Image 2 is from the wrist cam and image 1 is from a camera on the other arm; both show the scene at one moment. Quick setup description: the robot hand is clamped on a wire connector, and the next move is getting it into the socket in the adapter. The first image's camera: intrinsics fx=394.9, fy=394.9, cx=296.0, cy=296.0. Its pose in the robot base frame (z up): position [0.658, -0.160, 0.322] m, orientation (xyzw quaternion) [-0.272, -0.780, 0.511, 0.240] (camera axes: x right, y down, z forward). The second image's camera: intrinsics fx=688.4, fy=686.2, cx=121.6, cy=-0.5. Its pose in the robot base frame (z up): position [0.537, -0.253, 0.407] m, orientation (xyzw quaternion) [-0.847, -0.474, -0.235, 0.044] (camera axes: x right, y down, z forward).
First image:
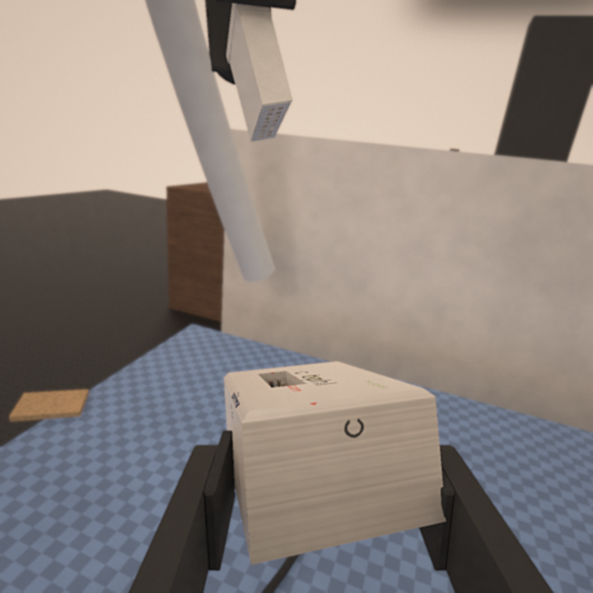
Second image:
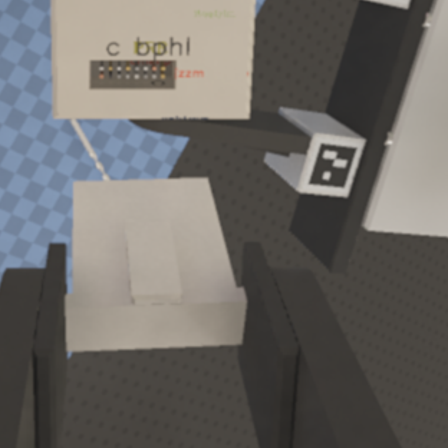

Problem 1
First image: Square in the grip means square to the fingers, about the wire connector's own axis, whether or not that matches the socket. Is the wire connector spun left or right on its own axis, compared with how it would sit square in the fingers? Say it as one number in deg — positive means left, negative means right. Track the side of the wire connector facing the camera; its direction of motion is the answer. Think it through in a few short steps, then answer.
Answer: Across its leading end, its midline runs from [256, 125] to [283, 121]
Square in the fingers, that would run from [256, 125] to [283, 121]
So it's rolled about 0°
Answer: 0
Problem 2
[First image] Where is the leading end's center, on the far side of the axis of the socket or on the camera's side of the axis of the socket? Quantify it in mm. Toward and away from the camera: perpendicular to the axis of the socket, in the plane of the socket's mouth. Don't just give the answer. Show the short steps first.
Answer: The first image: leading end at [269, 123], socket at [279, 378]
The second image: leading end at [139, 196], socket at [132, 74]
Let g be the gap along the axis, d the offset away from the first image's camera, and s the offset to the right in the first image
s ≈ 1.7 mm
In the first image it looks 56.8 mm out along the axis: 0.99 g + 0.16 d = 56.8
In the second image it looks -0.6 mm across the axis (right is positive): -0.96 d + 0.29 s = -0.6
Solving: g = 57.2 mm, d = 1.1 mm
Answer: far side, 1.1 mm
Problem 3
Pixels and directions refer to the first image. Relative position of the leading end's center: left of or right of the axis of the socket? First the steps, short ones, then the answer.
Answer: Leading end at [269, 123], socket at [279, 378]
Gap along the axis ≈ 57.4 mm
Pushed straight in, it lands at [287, 376]
Its miss has a component of 7.8 px right
Scale that way ≈ 4.54 px/mm
Offset = 7.8 / 4.54 = 1.7 mm
Answer: right
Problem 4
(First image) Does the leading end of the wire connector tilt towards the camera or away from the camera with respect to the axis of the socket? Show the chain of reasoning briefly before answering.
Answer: Leading end at [269, 123]
20 mm back along its center line: [247, 35]
If it were straight, that would be at [263, 38]
The difference has a component of 5.1 px towards the camera
At about 3.08 px/mm, that's 5.1 / 3.08 = 1.7 mm
Its back end leans asin(1.7 / 20) = 5° that way, so its leading end points away from the camera
Answer: away
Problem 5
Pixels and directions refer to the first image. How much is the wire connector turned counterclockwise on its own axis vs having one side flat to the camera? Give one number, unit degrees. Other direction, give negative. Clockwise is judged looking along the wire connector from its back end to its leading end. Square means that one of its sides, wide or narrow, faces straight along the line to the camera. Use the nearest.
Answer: 16
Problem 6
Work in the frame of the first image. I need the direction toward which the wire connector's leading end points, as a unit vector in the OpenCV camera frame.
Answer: [0.25, 0.97, 0.05]
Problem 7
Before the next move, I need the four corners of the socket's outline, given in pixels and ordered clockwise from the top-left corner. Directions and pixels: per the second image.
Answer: [89, 59], [176, 60], [175, 89], [89, 89]
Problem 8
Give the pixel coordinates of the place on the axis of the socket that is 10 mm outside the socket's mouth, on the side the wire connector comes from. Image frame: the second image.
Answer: [134, 90]
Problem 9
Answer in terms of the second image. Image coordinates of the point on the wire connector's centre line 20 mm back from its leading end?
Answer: [154, 311]
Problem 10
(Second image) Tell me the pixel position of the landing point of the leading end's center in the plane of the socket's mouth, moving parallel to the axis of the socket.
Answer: [129, 66]
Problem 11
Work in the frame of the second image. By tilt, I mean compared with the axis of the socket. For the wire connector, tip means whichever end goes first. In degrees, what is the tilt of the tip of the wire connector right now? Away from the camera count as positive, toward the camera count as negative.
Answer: -12°
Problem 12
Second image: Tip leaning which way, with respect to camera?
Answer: Toward the camera.
